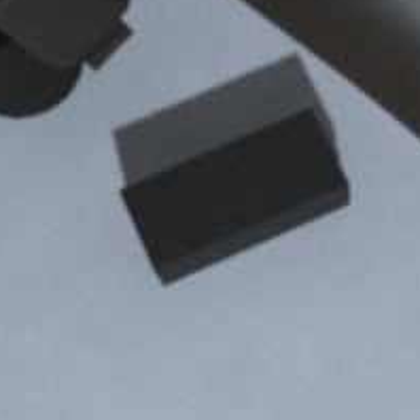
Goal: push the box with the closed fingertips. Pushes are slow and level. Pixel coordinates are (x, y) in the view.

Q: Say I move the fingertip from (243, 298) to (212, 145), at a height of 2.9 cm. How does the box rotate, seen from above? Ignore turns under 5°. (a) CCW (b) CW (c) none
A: b
